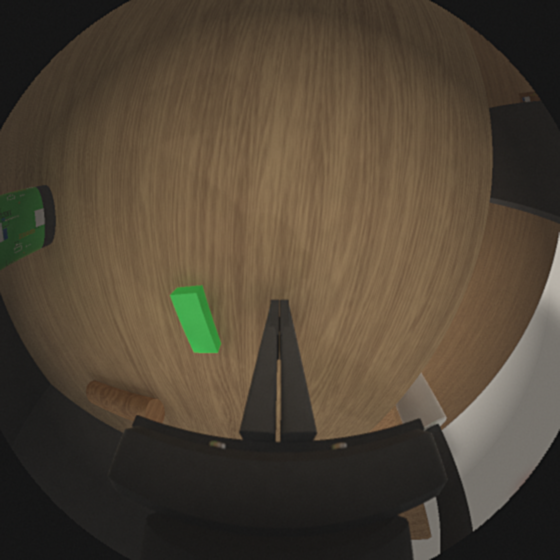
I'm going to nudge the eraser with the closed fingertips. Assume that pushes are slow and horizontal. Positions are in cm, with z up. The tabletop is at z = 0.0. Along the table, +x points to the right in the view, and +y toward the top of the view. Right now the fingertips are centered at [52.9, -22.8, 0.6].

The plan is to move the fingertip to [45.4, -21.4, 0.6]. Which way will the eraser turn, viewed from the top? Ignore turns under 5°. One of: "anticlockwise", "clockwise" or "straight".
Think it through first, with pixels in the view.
The push goes from [279, 312] to [168, 292].
In the view, it goes mostly left.
The center of mass is at [197, 321].
The push's line passes above the center of mass.
Pushing left, above the center of mass, turns it counterclockwise.
Answer: anticlockwise
